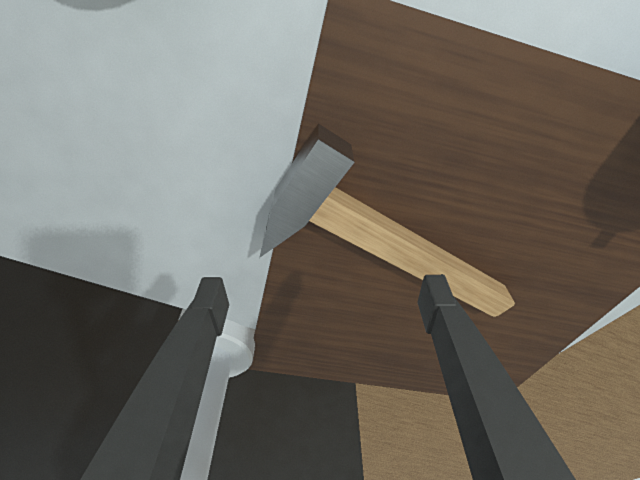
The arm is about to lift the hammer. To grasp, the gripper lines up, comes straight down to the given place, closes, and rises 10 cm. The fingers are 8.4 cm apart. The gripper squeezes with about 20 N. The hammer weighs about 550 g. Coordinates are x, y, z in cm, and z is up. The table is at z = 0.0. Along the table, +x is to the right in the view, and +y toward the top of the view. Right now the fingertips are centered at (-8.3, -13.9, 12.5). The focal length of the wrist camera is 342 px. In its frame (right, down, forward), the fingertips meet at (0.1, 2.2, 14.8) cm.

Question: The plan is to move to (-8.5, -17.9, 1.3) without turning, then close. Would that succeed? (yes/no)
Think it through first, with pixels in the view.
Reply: Open fingertips: (264, 217) and (374, 215)
Their height above the table: 1.3 cm
Way in: a finger hits the hammer at (376, 224).
Answer: no
